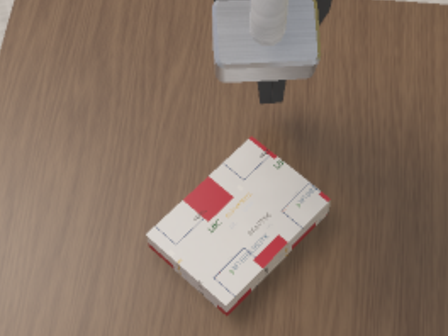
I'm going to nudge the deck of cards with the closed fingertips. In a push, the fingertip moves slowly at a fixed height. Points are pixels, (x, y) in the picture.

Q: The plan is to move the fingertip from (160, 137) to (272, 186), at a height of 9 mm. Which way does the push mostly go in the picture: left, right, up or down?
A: right

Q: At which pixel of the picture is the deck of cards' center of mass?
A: (239, 223)

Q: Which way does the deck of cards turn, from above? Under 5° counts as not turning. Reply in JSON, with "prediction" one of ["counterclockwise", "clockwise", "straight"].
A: {"prediction": "clockwise"}
